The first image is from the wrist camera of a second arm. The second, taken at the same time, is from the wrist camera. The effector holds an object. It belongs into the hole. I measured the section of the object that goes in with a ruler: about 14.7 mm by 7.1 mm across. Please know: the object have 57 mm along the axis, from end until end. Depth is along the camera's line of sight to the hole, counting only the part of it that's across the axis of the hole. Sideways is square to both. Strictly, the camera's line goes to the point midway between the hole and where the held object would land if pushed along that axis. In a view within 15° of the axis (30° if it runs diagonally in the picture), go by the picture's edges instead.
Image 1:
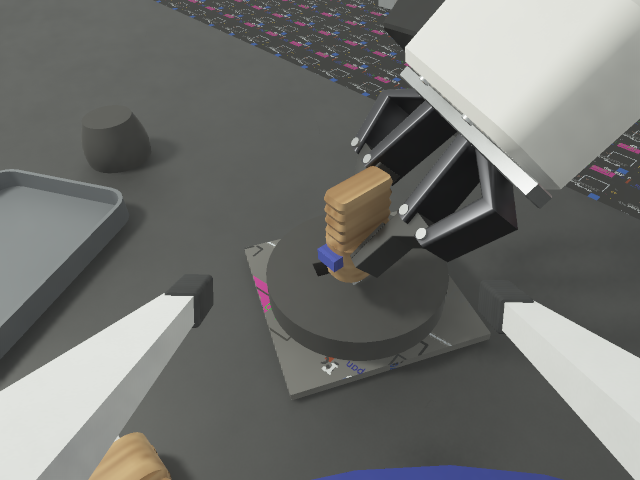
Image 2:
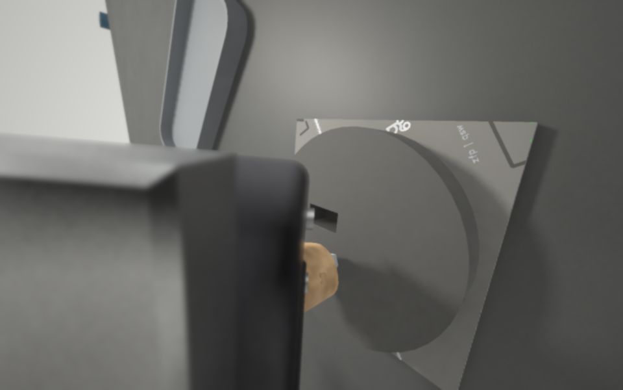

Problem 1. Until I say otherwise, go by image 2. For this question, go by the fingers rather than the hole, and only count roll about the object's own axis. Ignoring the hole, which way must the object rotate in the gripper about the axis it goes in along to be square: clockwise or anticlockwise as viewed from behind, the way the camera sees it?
clockwise

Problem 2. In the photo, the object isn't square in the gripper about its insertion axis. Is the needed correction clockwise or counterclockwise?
Clockwise

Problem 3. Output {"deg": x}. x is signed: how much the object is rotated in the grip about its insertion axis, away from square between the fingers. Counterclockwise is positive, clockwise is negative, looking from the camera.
{"deg": 21}

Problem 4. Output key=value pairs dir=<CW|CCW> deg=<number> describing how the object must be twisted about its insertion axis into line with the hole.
dir=CW deg=21

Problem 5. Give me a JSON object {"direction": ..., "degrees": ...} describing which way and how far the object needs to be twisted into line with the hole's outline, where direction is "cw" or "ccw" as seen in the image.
{"direction": "cw", "degrees": 21}

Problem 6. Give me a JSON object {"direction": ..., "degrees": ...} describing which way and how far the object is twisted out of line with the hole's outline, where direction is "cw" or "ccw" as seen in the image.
{"direction": "ccw", "degrees": 21}

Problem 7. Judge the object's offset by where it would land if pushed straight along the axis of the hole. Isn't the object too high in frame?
No

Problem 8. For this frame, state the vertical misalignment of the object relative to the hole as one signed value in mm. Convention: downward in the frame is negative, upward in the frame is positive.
-17.6 mm

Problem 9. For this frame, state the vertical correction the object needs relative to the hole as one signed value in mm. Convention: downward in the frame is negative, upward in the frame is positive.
+17.6 mm
